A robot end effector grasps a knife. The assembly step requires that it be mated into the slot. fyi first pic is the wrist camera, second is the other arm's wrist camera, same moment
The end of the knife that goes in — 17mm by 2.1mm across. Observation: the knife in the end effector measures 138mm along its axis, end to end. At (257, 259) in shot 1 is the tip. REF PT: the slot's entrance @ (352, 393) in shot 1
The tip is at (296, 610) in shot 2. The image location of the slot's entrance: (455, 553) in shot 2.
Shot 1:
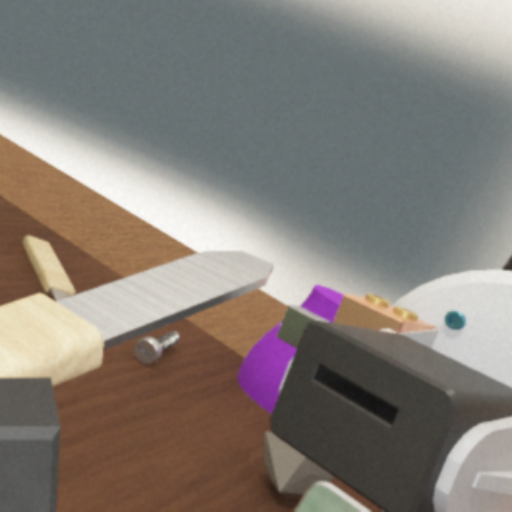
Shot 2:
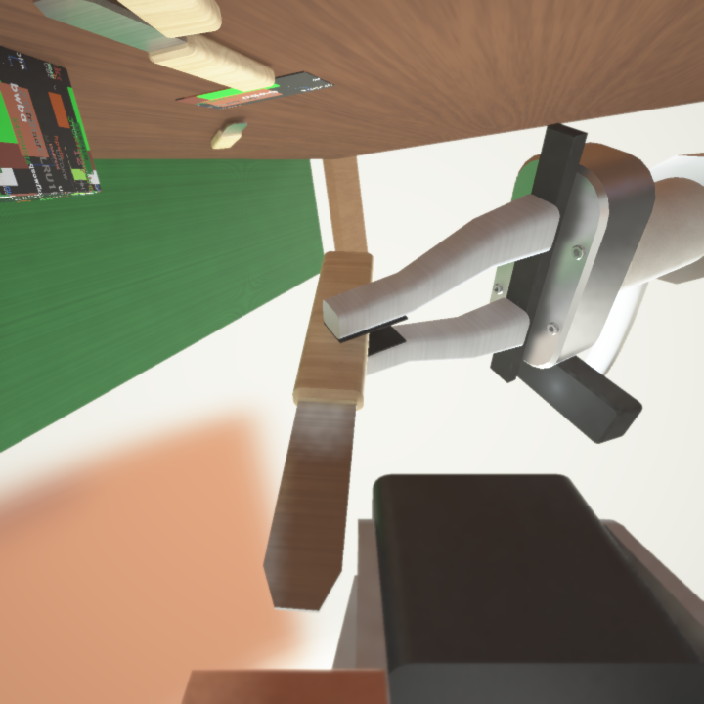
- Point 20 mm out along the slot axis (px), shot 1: (294, 388)
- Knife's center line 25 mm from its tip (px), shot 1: (182, 286)
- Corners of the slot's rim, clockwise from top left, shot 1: (318, 364), (396, 409), (390, 425), (312, 379)
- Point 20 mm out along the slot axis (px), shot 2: (437, 487)
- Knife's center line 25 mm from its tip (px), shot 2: (313, 500)
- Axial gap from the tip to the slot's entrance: 3.3 mm
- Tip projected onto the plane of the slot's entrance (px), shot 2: (294, 624)
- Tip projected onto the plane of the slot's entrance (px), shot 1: (266, 260)
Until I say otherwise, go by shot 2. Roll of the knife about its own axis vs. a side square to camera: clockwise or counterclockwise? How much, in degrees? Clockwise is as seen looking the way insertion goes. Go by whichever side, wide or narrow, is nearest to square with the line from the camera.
7° clockwise
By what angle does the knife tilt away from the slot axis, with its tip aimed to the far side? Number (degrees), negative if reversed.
21
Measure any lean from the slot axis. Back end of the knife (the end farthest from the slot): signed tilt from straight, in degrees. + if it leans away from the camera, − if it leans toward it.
-21°
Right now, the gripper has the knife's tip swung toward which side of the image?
Left
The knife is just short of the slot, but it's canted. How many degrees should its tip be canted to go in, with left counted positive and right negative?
-5°
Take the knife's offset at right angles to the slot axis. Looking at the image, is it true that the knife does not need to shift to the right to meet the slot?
No
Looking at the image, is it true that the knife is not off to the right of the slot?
Yes
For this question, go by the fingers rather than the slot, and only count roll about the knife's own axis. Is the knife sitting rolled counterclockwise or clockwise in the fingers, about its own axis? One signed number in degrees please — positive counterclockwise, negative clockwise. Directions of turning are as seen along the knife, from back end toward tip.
1
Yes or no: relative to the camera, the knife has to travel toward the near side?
Yes
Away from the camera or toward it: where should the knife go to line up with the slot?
Toward it
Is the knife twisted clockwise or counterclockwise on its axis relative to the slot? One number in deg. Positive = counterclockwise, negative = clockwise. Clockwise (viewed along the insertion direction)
1
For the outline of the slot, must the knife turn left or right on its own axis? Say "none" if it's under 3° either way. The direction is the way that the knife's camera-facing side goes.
none
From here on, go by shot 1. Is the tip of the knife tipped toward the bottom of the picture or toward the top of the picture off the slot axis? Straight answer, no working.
Up
